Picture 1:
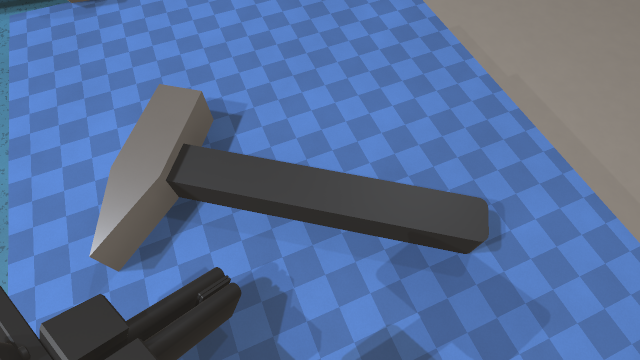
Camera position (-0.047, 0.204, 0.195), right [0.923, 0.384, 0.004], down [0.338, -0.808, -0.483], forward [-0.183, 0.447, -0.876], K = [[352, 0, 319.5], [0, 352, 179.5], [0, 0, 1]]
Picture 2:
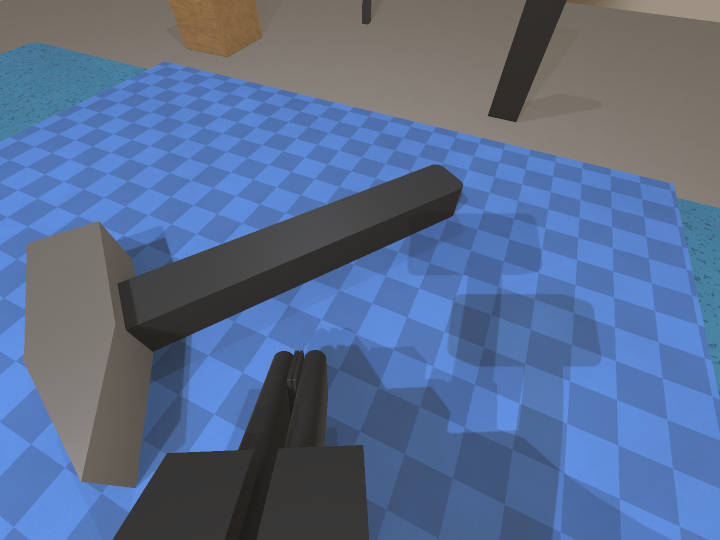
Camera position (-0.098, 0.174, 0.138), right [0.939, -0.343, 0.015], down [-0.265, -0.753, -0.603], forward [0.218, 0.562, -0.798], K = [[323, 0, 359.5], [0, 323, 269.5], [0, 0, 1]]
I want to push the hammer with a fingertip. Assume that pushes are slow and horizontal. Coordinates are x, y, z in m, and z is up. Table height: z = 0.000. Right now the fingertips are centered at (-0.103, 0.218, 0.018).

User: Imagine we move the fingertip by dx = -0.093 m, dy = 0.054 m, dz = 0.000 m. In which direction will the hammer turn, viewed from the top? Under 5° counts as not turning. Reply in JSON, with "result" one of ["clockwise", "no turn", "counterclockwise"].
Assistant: {"result": "clockwise"}

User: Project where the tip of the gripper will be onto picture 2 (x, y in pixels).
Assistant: (42, 328)

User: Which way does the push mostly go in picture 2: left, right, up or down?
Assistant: left

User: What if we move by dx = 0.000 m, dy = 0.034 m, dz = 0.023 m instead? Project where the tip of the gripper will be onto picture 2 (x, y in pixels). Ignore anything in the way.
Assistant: (271, 271)

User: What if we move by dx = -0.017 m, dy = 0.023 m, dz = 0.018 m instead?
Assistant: (230, 316)

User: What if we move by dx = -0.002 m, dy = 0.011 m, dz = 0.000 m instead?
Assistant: (290, 353)

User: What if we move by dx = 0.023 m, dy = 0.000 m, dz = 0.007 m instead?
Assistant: (361, 350)
